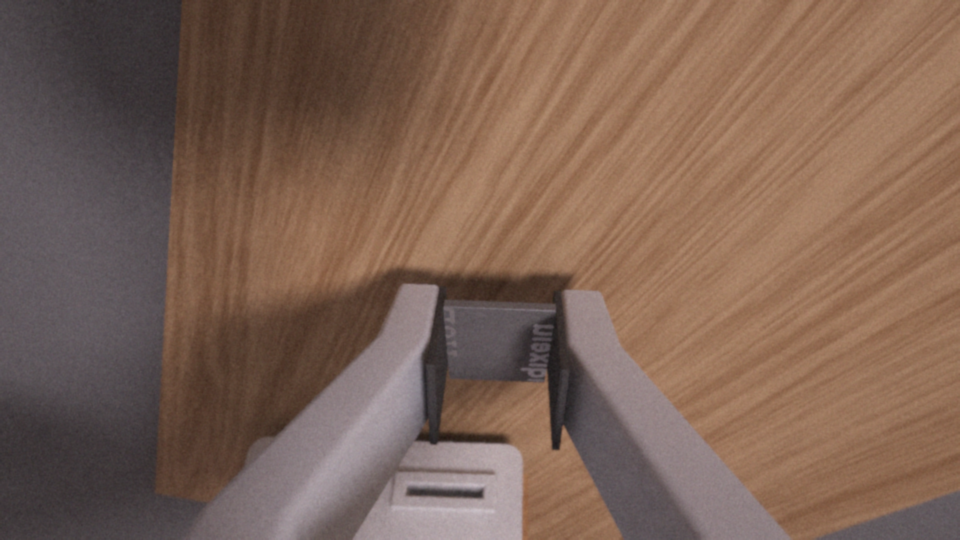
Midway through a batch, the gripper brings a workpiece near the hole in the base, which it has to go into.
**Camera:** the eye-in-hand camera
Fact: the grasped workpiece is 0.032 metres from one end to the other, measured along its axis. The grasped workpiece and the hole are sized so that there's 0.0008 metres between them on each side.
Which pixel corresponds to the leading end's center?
[496, 377]
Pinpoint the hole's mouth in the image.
[444, 490]
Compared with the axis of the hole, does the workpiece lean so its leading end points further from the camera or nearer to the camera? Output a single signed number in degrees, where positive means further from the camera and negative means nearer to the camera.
2
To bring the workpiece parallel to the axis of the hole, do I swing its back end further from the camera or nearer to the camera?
Further
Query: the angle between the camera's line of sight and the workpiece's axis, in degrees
29°
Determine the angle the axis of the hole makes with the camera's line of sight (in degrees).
21°
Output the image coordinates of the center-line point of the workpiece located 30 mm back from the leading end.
[499, 310]
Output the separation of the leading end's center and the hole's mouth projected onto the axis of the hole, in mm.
64.8 mm
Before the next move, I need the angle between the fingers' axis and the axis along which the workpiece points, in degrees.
72°
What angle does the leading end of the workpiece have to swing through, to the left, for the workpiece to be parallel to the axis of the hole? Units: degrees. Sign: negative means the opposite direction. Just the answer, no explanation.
-2
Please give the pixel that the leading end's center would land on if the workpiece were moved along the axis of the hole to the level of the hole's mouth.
[499, 475]
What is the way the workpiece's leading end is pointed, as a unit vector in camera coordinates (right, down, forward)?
[0.00, 0.62, 0.79]
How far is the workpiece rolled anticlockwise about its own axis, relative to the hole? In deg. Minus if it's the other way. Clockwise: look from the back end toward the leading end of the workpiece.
0
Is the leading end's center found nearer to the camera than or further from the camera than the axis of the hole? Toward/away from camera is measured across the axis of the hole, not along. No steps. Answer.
Further
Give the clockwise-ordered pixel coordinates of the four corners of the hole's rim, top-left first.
[406, 483], [483, 486], [482, 497], [405, 494]
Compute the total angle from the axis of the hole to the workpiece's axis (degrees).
2°
